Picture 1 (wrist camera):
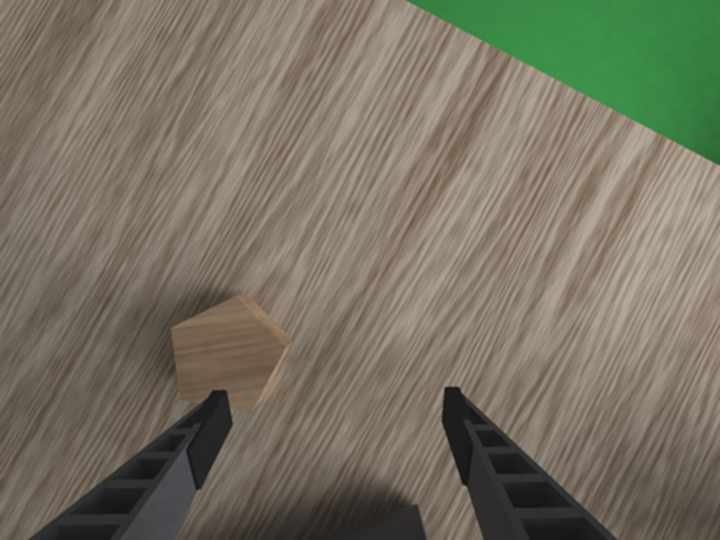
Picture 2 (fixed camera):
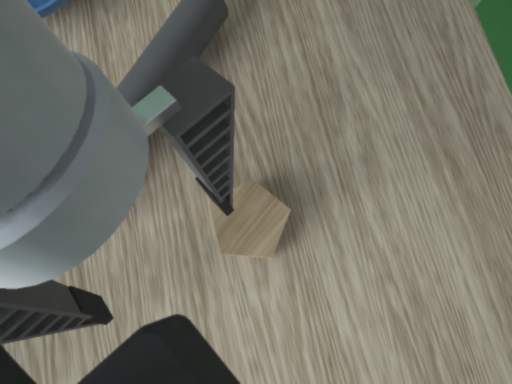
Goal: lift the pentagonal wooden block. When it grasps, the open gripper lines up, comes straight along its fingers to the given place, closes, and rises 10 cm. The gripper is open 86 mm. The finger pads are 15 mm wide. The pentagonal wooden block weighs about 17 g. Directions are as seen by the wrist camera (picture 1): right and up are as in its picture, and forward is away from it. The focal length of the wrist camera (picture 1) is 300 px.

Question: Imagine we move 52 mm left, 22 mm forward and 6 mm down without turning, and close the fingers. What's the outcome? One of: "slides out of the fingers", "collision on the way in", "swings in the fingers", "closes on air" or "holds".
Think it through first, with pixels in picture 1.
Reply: Open fingertips: (141, 399) and (321, 397)
Their height above the table: 9 mm
Way in: clear.
The fingers overlap it by 6 mm from their tips.
Width at the pads: 39 mm
Once gripped, the pads press on it about 20° from head-on.
Weight: about 17 g
Center of mass: (231, 352)
The pads can hold that.
Answer: holds
